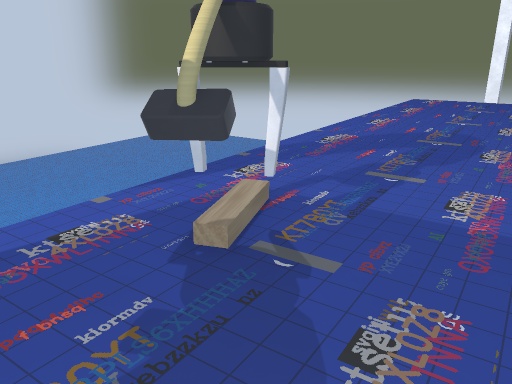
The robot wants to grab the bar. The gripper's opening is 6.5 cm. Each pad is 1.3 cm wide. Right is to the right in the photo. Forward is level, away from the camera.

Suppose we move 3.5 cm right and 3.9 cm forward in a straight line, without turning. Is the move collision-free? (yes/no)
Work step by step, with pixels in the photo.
Path of the gripper's tip: (234, 172) to (267, 163)
Height above the table: 5.1 cm to 5.1 cm
Nothing is in the way.
Answer: yes
